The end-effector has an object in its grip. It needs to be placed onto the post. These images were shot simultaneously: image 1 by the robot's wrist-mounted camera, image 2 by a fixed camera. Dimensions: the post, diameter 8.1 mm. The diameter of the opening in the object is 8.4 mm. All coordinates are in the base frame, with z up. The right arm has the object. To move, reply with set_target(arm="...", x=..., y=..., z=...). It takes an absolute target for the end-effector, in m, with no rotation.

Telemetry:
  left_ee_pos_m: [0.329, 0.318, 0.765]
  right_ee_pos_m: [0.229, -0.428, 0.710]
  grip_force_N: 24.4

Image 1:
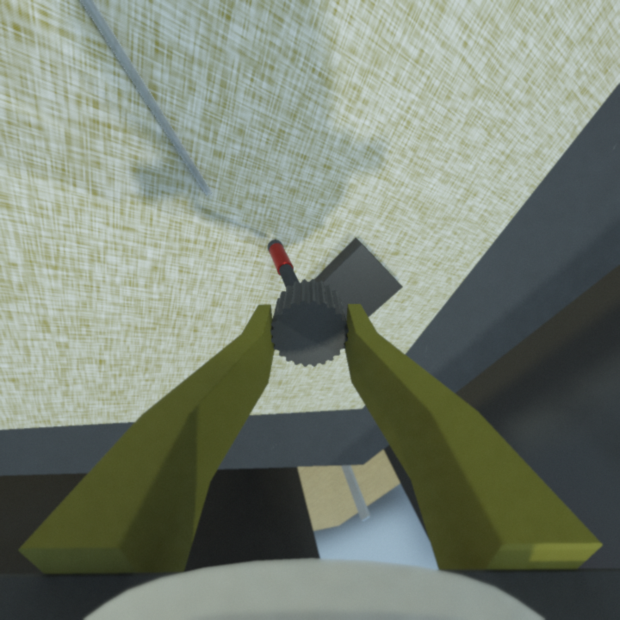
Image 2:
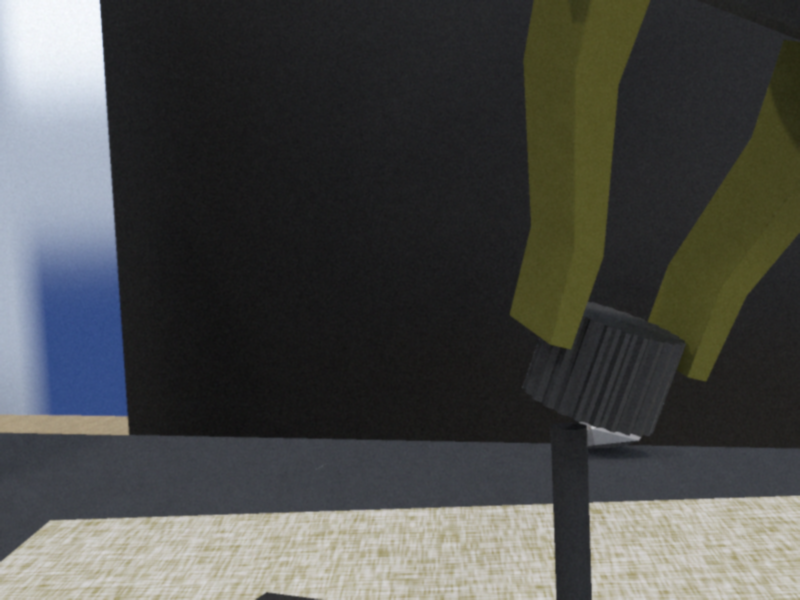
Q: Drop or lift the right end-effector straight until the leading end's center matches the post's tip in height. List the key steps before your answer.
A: Now at [0.229, -0.428, 0.710]
Move by [0.000, 0.000, -0.005]
x: 0.229 + 0.000 = 0.229
y: -0.428 + 0.000 = -0.428
z: 0.710 - 0.005 = 0.705
=> set_target(arm="right", x=0.229, y=-0.428, z=0.705)

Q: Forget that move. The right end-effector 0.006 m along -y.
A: set_target(arm="right", x=0.229, y=-0.434, z=0.710)
